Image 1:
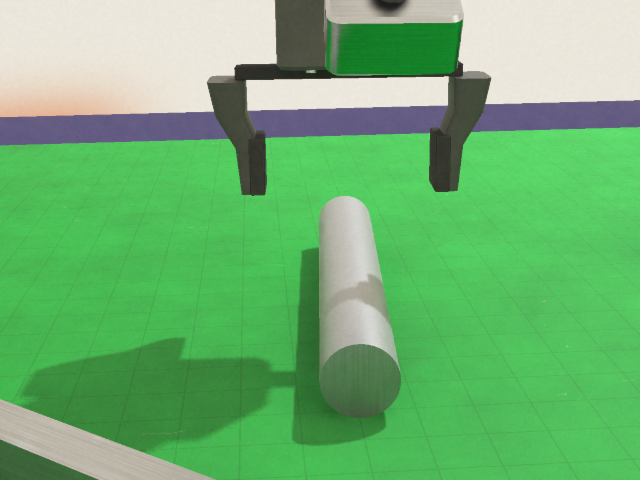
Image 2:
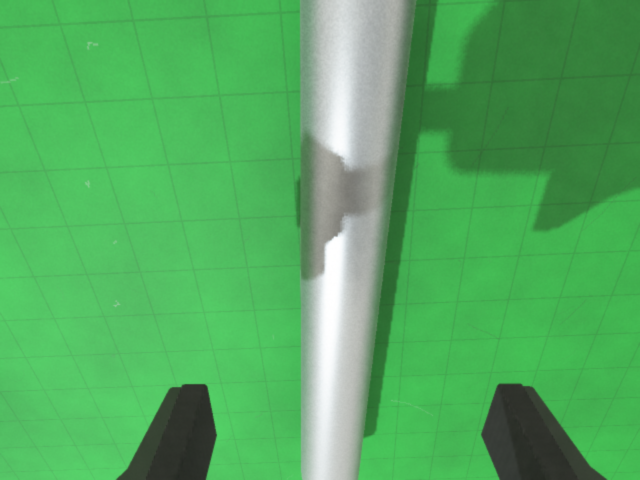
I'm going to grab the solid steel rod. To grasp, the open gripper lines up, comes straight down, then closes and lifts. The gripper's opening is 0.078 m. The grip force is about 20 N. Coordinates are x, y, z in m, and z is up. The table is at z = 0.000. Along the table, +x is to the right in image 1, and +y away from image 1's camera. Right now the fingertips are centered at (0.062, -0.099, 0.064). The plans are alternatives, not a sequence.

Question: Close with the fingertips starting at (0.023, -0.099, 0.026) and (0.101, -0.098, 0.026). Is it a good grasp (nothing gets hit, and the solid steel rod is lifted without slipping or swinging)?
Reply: No.

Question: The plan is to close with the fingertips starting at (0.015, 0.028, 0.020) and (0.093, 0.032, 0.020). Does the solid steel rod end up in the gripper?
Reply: No.
